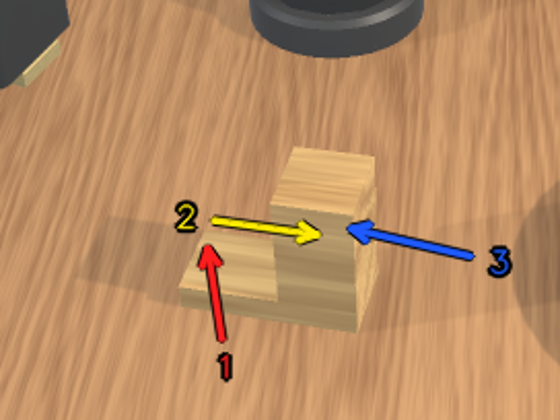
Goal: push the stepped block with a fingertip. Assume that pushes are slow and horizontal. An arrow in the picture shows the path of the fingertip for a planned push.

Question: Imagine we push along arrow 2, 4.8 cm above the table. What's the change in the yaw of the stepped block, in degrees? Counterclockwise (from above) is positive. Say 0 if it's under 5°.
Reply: 35
